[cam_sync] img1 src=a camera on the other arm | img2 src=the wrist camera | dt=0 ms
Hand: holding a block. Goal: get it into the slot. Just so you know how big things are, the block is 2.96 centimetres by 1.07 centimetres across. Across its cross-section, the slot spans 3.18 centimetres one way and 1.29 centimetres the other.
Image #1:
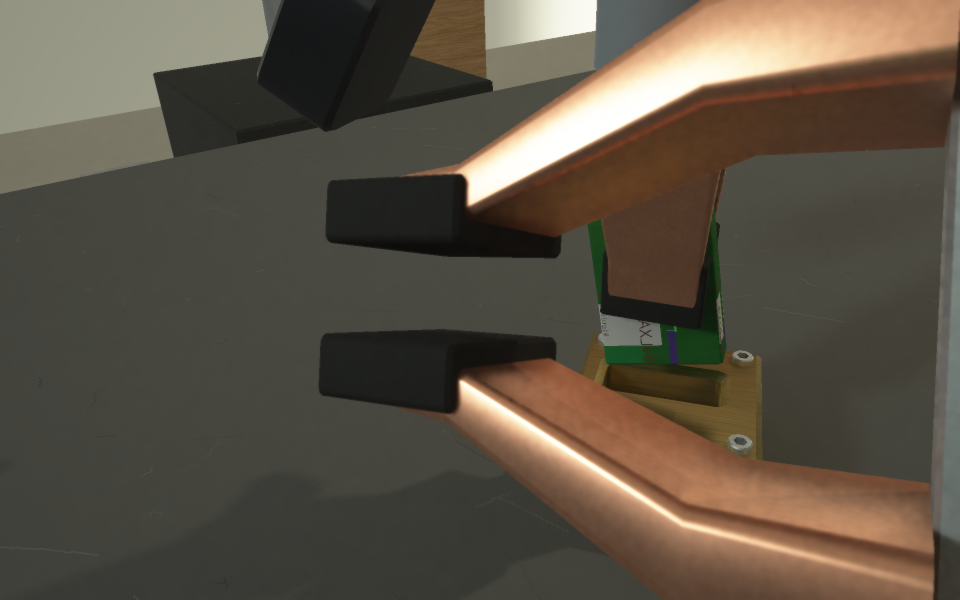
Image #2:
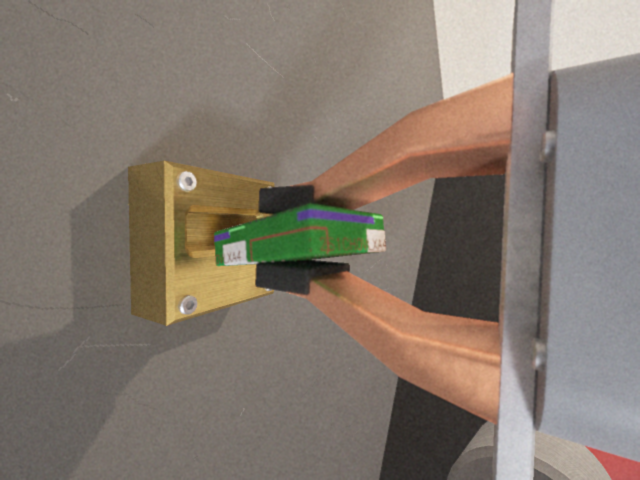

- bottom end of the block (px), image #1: (665, 356)
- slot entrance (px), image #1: (662, 379)
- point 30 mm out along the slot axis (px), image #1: (672, 284)
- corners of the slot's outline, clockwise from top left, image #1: (608, 358), (723, 375), (721, 403), (600, 384)
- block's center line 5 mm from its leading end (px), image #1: (663, 339)
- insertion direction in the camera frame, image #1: [0.03, 0.87, 0.49]
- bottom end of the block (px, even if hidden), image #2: (255, 248)
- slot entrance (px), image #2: (230, 231)
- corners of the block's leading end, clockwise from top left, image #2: (214, 233), (286, 235), (287, 261), (216, 264)
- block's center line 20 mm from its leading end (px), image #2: (294, 241)
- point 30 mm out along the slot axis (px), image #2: (298, 233)
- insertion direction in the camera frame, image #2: [-0.86, -0.04, 0.51]
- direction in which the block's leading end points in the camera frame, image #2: [-0.73, 0.13, 0.67]
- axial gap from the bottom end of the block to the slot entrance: 11.5 mm
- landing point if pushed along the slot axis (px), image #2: (231, 246)
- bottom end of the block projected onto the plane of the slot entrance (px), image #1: (662, 392)

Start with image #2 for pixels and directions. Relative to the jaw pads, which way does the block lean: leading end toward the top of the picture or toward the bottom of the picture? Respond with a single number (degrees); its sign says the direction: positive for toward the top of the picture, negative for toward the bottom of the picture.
-9

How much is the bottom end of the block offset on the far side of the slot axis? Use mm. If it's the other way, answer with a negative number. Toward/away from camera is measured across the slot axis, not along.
1.0

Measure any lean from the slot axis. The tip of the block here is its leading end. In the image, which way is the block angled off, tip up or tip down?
Tip down

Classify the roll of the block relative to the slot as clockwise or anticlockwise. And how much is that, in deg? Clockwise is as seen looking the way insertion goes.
3 deg clockwise

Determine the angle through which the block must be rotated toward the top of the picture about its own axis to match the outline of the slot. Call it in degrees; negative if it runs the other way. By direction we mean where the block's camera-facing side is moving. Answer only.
-3

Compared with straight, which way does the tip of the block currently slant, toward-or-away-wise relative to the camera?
Away from the camera

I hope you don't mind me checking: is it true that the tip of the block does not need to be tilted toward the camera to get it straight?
No
